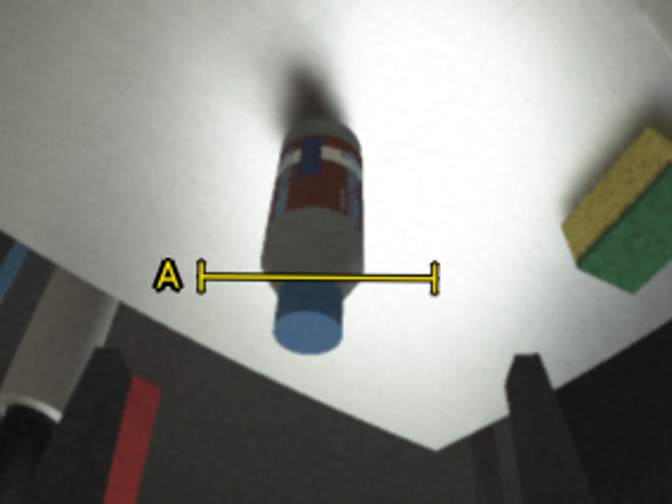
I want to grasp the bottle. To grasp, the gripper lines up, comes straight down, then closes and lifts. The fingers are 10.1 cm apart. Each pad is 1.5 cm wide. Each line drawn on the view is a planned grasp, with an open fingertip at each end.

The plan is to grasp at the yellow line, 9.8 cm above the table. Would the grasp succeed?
Yes.
